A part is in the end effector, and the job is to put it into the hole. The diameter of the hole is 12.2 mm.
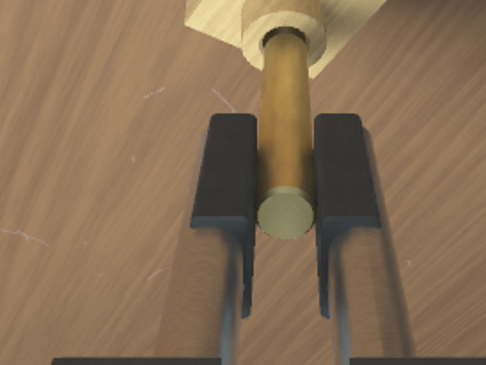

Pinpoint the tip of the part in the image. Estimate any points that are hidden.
(285, 51)
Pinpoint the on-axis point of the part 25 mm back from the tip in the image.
(285, 101)
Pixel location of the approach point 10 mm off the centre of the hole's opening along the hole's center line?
(286, 71)
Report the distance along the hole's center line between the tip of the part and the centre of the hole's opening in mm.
1.7 mm
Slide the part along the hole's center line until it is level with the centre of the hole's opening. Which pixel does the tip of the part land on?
(285, 47)
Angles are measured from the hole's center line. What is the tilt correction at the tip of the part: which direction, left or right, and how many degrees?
Left, 2.1°
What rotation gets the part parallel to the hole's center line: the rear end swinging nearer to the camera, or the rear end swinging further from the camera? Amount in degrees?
17.4 deg further
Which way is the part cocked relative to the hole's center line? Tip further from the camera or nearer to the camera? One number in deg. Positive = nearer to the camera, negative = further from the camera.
-17.4
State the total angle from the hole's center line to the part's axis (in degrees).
17.5
